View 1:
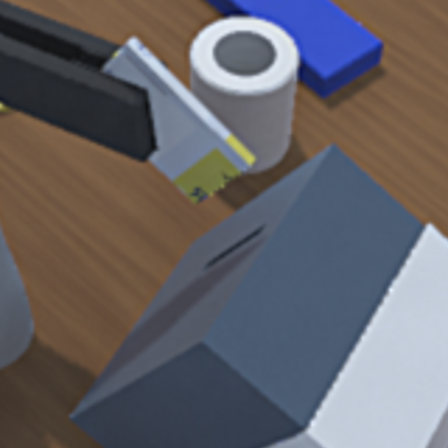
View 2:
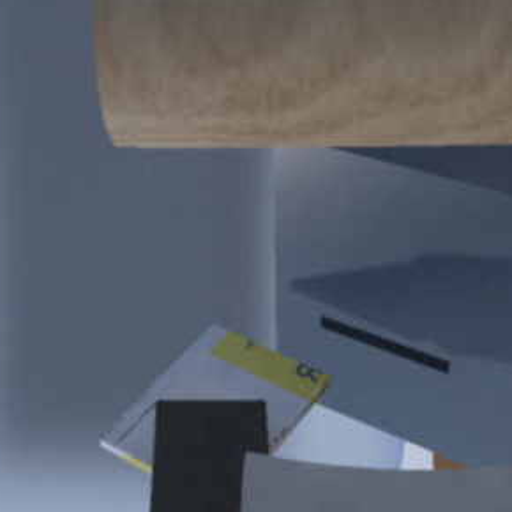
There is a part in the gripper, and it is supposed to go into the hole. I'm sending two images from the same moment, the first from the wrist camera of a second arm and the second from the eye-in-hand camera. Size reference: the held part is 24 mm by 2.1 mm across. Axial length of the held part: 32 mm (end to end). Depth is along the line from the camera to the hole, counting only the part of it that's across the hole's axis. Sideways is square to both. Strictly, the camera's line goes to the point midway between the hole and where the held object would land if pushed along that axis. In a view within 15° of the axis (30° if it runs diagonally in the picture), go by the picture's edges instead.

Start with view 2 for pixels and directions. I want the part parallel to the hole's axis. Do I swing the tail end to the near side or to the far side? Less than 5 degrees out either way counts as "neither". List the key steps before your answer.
Leading end at (270, 353)
10 mm back along its center line: (238, 388)
If it were straight, that would be at (237, 385)
The difference has a component of 2.1 px to the far side
At about 3.62 px/mm, that's 2.1 / 3.62 = 0.6 mm
Its tail end leans asin(0.6 / 10) = 3° that way, so its leading end points to the near side
Final answer: neither
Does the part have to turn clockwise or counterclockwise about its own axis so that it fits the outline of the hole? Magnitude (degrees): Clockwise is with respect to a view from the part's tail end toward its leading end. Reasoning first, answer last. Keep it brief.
Across its leading end, its midline runs from (214, 327) to (331, 380)
Matched to the hole, that would run from (214, 330) to (331, 377)
So it's rolled about 4° clockwise
Final answer: Counterclockwise, 4 degrees
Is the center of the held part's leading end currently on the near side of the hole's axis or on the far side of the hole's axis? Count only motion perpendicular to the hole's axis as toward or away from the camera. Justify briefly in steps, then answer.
View 2: leading end at (270, 353), hole at (382, 343)
View 1: leading end at (225, 182), hole at (232, 249)
Let g be the gap along the axis, d the offset away from view 2's camera, and s the offset to the right in view 2
s ≈ -12.8 mm
In view 2 it looks 13.6 mm out along the axis: 0.71 g + 0.71 d + 0.04 s = 13.6
In view 1 it looks -8.7 mm across the axis (down is positive): -1.0 d + 0.05 s = -8.7
Solving: g = 11.8 mm, d = 8.1 mm
Final answer: Far side
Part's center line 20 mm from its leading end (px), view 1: (151, 109)
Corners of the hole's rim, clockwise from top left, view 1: (207, 263), (265, 224), (259, 233), (200, 272)
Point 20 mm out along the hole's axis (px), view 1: (158, 184)
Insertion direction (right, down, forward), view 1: [0.74, 0.64, 0.20]
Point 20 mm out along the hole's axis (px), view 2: (322, 410)
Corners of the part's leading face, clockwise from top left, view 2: (213, 323), (331, 376), (330, 385), (214, 331)
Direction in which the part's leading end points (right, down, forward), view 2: [0.59, -0.61, 0.52]
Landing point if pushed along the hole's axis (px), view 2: (306, 317)
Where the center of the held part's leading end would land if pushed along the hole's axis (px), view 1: (270, 222)
